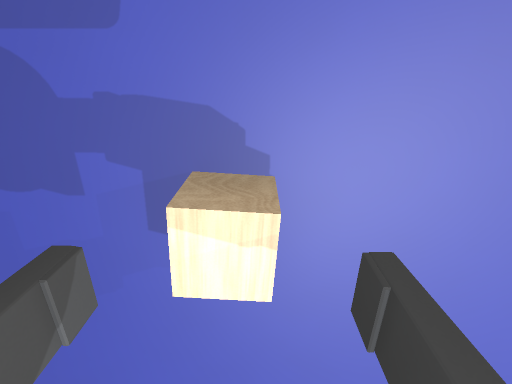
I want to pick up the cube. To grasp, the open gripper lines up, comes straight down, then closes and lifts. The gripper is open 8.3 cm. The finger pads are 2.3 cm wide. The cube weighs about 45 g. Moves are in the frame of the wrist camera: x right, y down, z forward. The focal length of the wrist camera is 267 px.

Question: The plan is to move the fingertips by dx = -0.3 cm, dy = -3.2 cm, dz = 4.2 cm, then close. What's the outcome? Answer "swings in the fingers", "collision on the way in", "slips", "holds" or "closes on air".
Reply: holds

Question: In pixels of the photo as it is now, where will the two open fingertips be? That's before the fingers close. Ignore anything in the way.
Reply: [140, 179] and [317, 183]

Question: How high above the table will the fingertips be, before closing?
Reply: 1.2 cm

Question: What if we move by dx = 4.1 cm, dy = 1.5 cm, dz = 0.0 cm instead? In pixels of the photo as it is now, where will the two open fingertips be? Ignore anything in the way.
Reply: [222, 325] and [486, 331]

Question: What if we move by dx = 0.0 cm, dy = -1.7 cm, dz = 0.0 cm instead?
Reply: [91, 222] and [355, 227]
